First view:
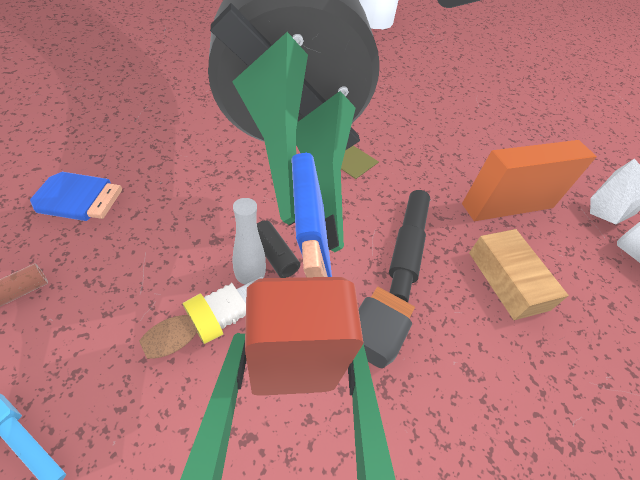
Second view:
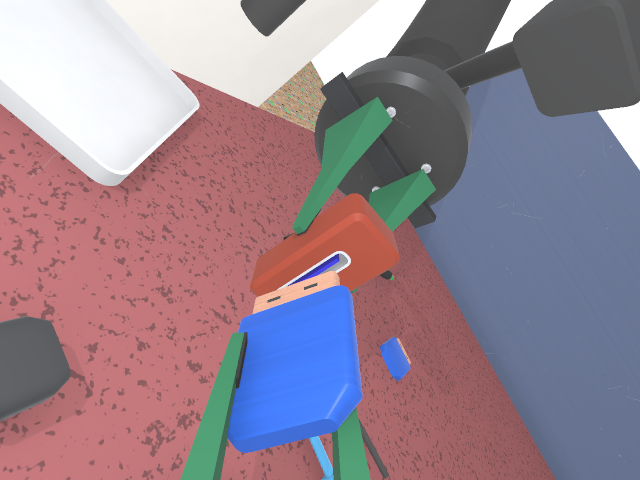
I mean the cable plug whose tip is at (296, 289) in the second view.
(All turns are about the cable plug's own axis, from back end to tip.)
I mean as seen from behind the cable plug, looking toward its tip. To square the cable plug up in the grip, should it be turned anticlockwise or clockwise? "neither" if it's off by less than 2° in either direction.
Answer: clockwise
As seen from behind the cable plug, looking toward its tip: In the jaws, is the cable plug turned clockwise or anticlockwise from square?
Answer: anticlockwise
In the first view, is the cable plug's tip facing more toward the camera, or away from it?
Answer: toward
